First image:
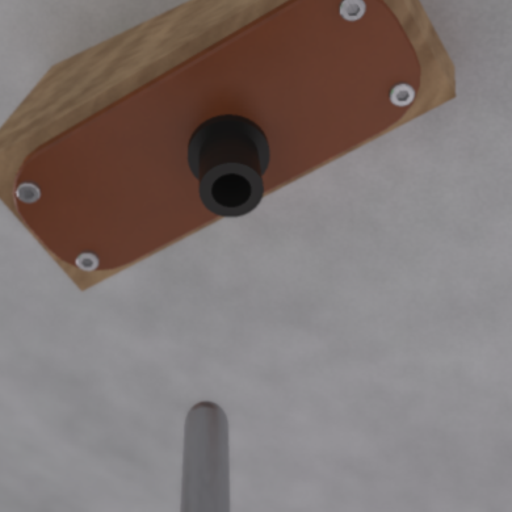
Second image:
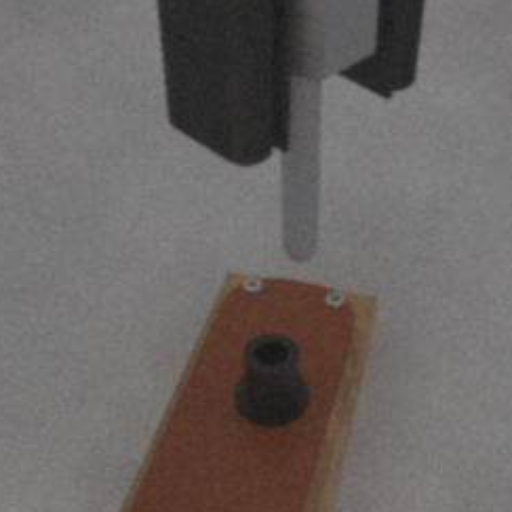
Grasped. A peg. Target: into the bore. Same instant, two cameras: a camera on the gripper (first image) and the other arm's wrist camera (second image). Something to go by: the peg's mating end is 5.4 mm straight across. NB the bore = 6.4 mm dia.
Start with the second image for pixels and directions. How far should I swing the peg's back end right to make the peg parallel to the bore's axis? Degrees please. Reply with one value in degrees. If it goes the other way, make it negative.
1
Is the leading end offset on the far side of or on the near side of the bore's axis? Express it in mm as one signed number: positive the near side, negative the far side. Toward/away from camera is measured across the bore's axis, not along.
10.9
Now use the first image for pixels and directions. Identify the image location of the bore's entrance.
(231, 190)
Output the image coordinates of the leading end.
(206, 406)
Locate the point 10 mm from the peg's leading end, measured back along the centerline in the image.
(205, 485)
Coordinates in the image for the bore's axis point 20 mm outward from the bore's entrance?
(238, 277)
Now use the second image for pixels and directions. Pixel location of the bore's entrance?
(271, 353)
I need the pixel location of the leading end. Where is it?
(300, 257)
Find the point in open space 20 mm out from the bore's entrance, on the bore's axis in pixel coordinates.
(270, 266)
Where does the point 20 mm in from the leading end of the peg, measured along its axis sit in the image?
(300, 139)
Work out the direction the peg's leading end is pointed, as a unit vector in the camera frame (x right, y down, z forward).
[-0.02, 0.65, 0.76]
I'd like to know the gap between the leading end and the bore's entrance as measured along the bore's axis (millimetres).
30.4 mm
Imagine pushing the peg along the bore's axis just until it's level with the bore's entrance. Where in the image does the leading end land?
(297, 396)
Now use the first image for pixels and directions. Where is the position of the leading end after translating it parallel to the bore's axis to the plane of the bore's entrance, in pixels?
(204, 246)
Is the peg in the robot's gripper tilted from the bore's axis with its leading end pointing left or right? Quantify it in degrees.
right, 1 degree
